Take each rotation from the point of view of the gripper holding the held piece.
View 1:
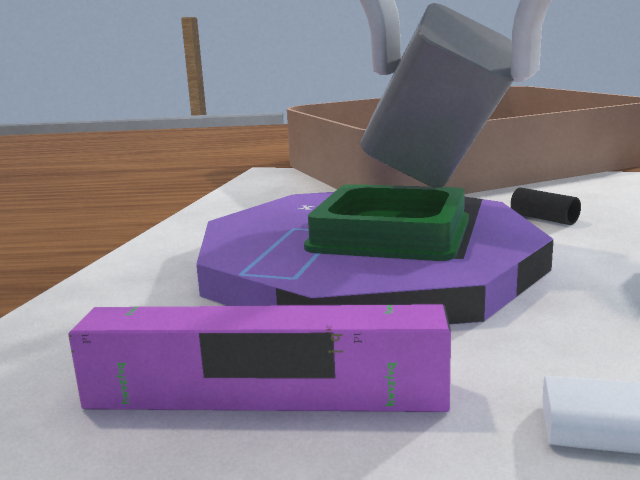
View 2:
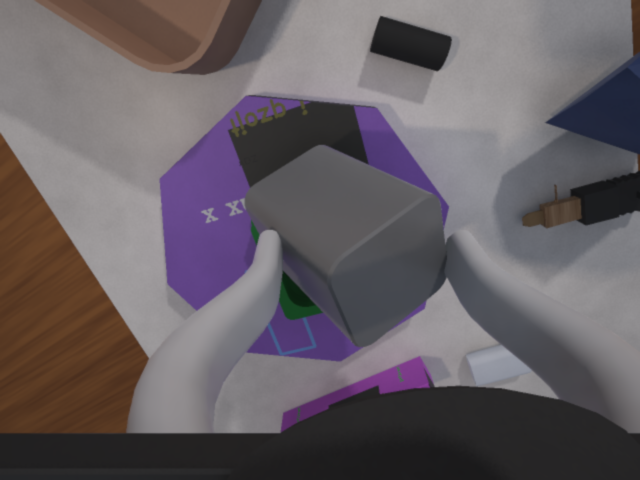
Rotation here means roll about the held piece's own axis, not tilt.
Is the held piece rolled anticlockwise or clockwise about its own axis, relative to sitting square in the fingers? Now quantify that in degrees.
Anticlockwise, 21 degrees
